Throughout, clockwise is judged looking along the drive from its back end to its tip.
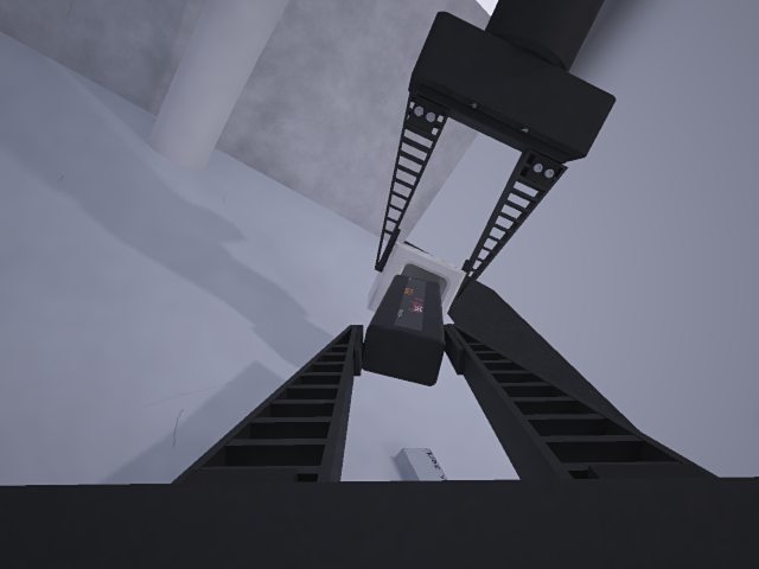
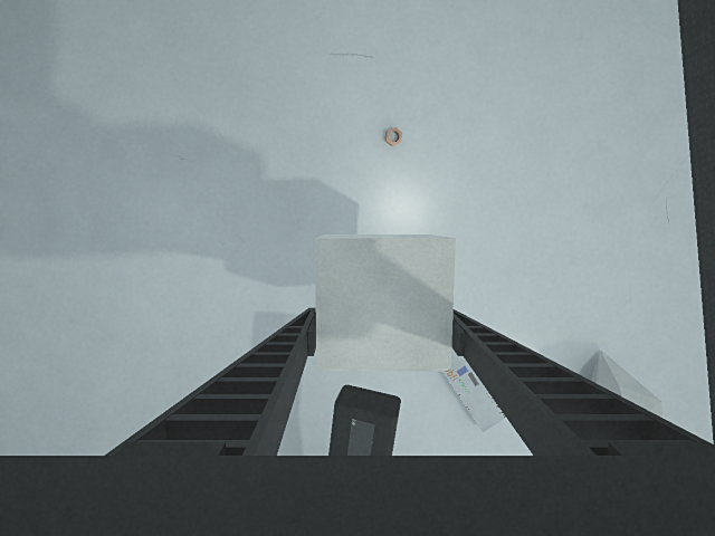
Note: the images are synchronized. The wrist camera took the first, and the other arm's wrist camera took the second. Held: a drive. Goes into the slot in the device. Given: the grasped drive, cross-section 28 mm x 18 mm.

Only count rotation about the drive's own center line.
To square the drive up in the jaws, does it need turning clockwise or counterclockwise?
counterclockwise
